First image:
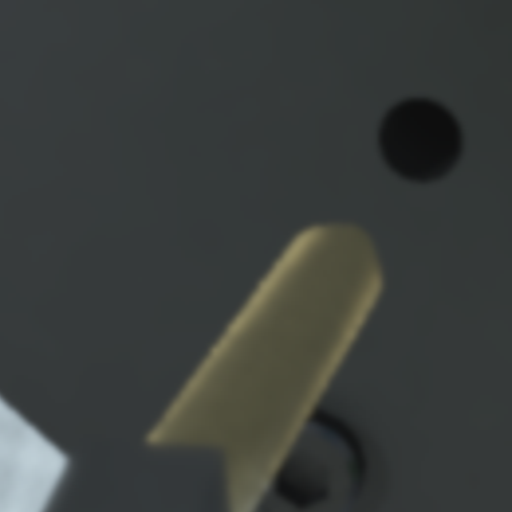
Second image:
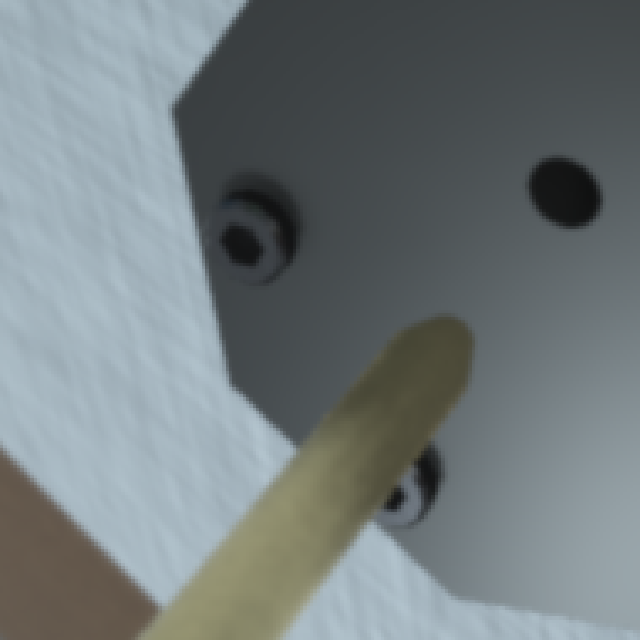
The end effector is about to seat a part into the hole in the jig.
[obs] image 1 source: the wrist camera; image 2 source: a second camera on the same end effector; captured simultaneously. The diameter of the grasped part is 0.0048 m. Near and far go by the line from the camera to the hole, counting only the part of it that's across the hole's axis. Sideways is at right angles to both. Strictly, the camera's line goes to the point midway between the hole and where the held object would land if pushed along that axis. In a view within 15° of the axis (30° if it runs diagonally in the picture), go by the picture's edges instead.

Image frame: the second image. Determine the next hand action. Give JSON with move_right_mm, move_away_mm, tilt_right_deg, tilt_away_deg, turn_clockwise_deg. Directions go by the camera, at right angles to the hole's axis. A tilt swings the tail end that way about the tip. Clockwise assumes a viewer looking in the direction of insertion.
{"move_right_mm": 0.0, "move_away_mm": 0.0, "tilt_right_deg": 0, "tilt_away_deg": 0, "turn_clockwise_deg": 0}
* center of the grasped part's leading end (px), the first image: (346, 252)
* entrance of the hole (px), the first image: (420, 140)
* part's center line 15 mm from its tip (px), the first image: (257, 387)
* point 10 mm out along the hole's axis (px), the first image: (380, 201)
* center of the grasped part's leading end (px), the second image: (450, 337)
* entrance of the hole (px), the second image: (564, 193)
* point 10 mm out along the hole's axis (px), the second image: (502, 271)
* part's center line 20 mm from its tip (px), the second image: (263, 574)
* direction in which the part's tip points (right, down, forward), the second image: [0.41, -0.31, 0.85]
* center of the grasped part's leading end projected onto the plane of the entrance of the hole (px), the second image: (564, 192)
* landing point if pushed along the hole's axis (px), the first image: (420, 140)
